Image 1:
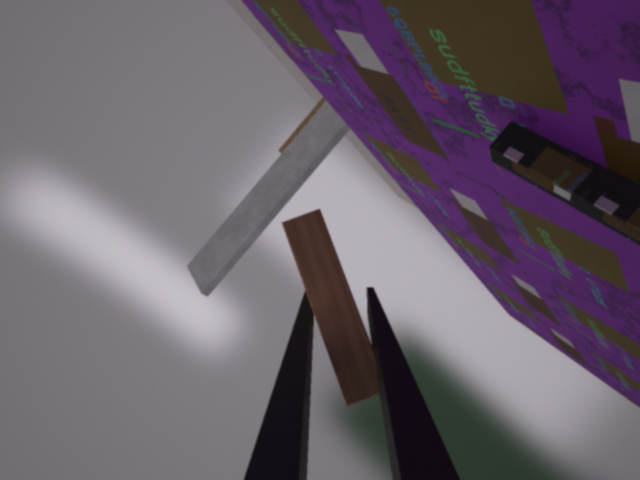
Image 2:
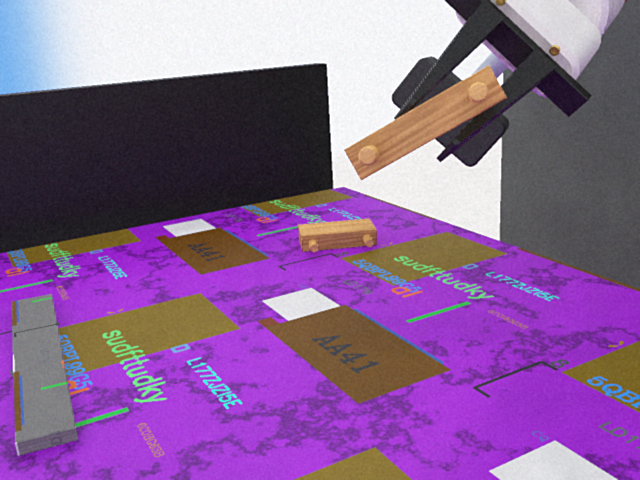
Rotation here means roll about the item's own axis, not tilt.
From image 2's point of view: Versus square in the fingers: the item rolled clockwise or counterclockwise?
Clockwise

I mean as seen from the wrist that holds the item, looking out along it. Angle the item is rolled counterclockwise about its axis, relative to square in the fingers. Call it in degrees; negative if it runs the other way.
17
